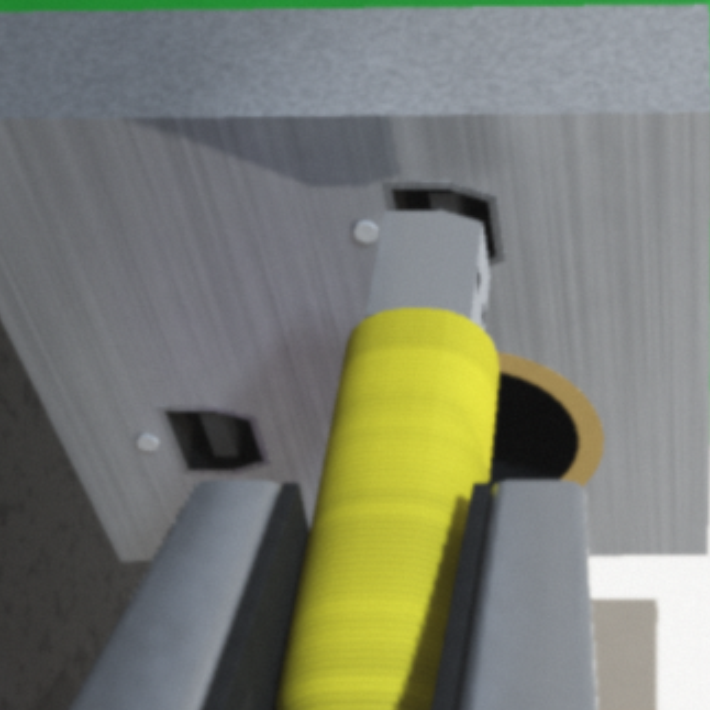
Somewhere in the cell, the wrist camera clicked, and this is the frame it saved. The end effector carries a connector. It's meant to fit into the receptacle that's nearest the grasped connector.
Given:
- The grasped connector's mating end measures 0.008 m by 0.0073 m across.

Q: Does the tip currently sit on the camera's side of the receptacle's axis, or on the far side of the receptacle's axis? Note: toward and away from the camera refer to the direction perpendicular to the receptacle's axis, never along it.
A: camera's side
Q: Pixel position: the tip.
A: (440, 248)
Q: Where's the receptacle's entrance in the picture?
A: (446, 229)
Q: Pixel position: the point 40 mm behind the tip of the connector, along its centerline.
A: (377, 683)
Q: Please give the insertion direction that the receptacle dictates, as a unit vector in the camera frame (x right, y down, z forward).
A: [-0.01, -0.75, 0.66]
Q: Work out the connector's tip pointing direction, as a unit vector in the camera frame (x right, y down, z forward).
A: [-0.01, -0.76, 0.64]
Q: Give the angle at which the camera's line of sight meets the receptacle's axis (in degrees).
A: 40°
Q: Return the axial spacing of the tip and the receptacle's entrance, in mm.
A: 8 mm
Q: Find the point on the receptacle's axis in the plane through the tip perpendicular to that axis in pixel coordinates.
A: (436, 291)
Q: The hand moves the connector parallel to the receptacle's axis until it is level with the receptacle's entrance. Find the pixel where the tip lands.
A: (450, 186)
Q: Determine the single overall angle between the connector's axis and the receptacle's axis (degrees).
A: 1°
